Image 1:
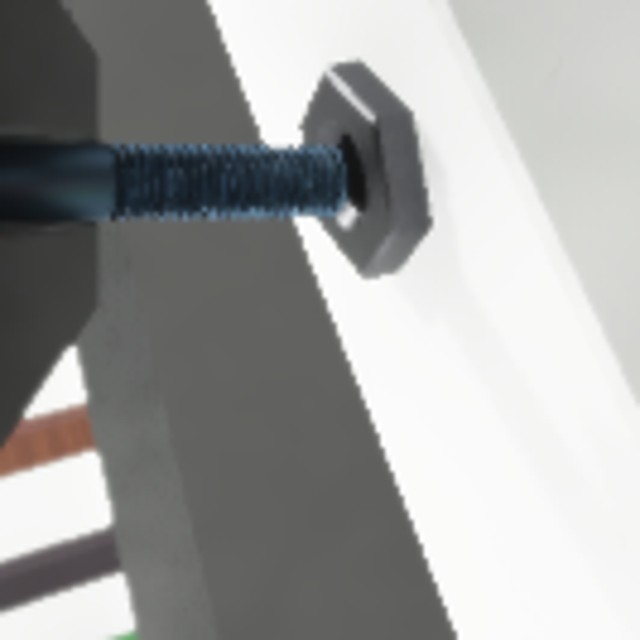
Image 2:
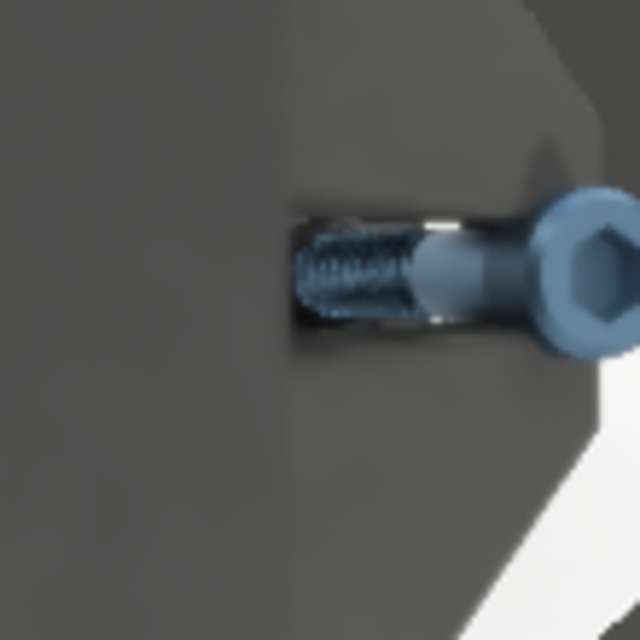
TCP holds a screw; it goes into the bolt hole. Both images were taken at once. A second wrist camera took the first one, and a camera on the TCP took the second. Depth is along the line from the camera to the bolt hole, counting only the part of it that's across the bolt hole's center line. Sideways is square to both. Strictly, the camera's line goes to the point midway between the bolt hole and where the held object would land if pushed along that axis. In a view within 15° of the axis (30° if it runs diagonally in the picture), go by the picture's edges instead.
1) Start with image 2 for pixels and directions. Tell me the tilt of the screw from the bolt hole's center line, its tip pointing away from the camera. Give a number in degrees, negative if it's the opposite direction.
6
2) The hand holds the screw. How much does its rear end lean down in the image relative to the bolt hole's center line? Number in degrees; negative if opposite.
10
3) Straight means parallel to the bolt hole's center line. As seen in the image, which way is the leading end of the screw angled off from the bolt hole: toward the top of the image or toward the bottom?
top
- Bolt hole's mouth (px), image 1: (341, 175)
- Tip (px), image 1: (333, 181)
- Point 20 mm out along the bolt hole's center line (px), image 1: (98, 230)
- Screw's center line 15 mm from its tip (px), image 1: (151, 181)
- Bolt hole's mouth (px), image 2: (330, 282)
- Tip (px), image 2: (333, 274)
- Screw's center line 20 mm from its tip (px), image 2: (464, 274)
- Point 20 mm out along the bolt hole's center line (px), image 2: (461, 216)
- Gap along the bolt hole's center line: 1 mm
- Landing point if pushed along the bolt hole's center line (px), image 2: (329, 277)
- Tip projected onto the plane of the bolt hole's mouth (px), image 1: (342, 179)
